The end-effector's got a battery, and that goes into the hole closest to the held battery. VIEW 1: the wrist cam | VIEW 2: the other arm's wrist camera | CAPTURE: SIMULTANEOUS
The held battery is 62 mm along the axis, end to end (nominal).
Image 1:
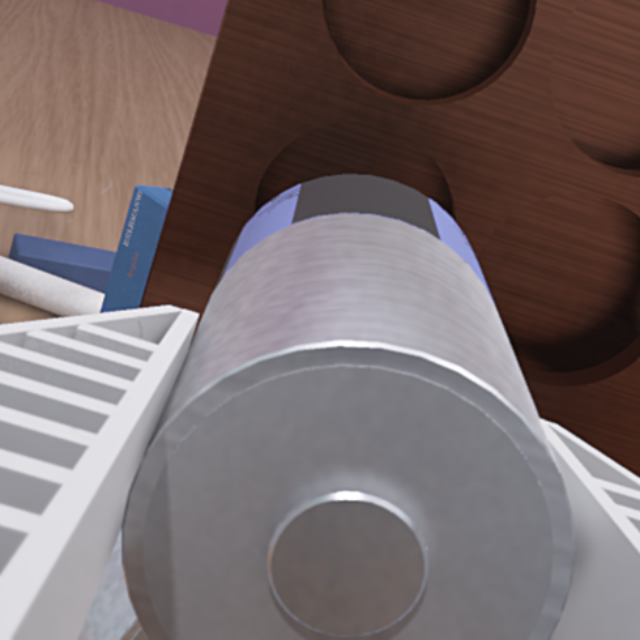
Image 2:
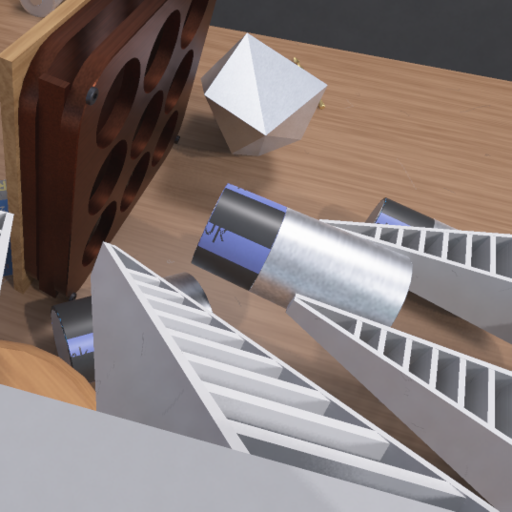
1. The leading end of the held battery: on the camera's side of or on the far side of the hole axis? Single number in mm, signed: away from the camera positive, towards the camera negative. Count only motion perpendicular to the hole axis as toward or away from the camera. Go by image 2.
0.0

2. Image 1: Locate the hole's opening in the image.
[353, 223]

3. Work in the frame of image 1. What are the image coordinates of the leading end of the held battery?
[351, 302]

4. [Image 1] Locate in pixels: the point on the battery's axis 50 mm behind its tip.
[348, 487]

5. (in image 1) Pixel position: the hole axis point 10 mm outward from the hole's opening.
[353, 238]

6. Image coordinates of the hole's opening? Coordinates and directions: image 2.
[108, 178]

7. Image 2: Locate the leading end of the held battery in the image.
[209, 223]

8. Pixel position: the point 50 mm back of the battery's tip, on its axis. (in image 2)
[350, 286]

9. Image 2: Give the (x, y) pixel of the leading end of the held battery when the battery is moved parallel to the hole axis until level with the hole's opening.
[108, 178]

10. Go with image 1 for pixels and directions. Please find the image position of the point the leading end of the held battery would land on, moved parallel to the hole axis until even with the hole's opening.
[353, 223]

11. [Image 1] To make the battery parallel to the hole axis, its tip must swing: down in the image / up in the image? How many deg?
0°

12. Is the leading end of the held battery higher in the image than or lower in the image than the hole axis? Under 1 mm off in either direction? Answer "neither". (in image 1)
neither
